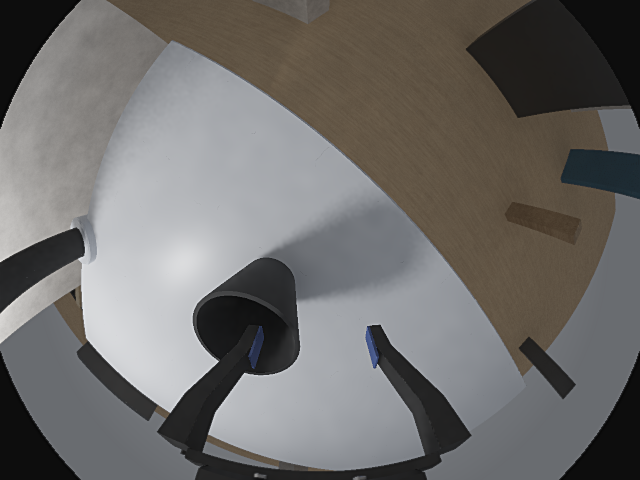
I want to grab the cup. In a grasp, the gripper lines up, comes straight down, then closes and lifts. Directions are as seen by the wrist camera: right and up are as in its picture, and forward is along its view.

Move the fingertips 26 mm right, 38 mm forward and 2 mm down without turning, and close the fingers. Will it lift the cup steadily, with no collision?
No.
